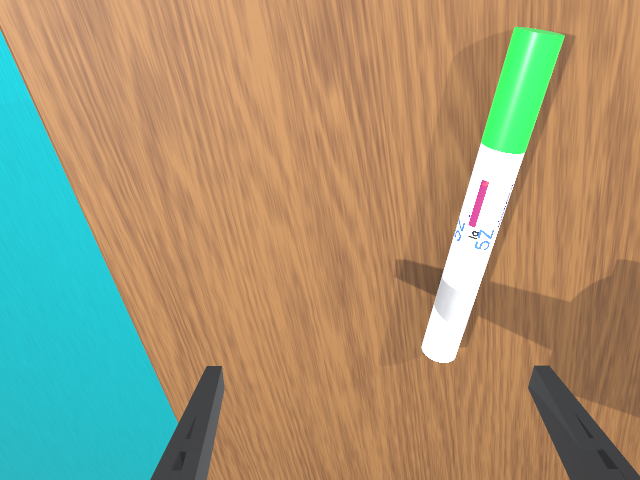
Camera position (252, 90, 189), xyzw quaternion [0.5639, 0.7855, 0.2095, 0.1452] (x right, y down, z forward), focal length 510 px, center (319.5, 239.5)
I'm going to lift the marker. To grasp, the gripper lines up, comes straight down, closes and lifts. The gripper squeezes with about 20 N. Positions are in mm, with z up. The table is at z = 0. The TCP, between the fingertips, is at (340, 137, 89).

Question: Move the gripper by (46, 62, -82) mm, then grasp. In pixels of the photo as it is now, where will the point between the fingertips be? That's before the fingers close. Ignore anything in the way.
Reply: (445, 350)

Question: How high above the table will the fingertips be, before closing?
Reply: 7 mm

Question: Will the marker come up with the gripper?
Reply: Yes.

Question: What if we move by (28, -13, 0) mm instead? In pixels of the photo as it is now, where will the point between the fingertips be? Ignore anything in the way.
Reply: (299, 434)

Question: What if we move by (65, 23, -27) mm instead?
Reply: (360, 460)
